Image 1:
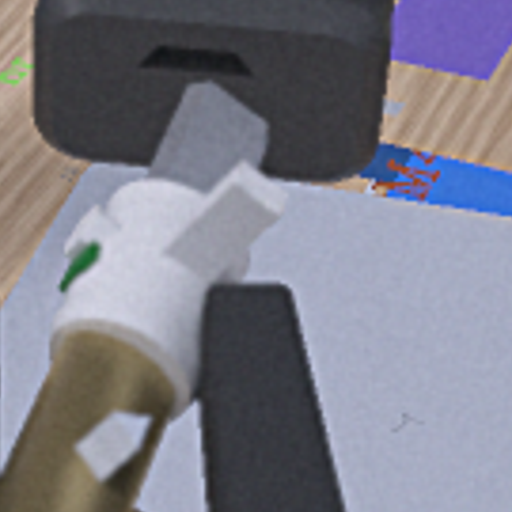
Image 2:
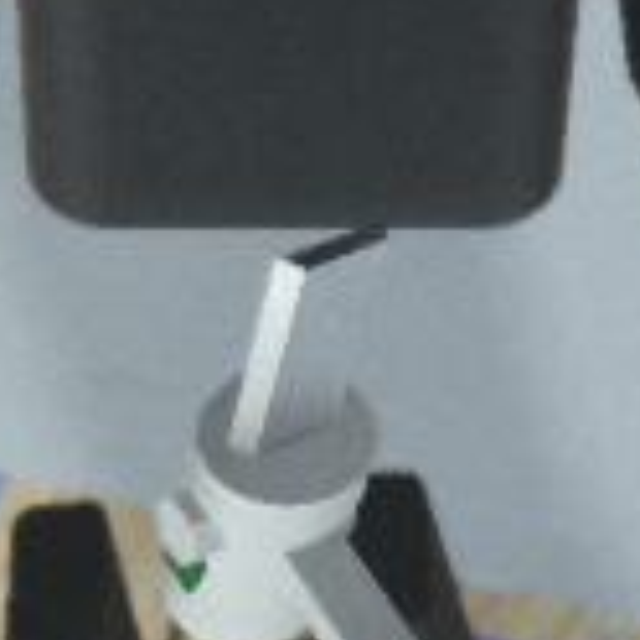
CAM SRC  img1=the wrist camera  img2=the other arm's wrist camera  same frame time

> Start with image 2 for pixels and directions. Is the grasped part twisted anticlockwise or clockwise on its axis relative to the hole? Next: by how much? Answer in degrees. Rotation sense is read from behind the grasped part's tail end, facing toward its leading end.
Clockwise, 32°

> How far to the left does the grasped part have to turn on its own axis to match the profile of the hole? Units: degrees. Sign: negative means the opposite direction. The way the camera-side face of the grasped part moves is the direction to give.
32

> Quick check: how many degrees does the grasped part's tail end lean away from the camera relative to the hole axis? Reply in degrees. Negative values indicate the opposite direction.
-1

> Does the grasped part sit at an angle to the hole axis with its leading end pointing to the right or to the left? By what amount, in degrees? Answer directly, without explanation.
Right, 10°

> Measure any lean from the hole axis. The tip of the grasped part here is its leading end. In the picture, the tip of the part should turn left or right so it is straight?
left
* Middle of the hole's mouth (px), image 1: (197, 60)
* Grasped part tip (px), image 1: (234, 107)
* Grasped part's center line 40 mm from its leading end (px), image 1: (77, 468)
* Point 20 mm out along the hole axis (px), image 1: (170, 224)
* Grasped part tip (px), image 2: (340, 246)
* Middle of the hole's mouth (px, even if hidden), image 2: (279, 174)
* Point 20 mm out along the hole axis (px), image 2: (275, 413)
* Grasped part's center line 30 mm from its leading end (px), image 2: (247, 577)
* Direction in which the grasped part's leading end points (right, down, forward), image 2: [0.17, -0.80, -0.58]
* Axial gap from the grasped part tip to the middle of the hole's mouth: 6 mm
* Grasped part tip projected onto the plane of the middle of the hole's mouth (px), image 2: (343, 175)
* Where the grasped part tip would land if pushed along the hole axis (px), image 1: (240, 63)

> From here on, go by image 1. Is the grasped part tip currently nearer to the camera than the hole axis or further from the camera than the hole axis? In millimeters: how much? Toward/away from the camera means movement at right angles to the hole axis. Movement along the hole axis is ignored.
0 mm
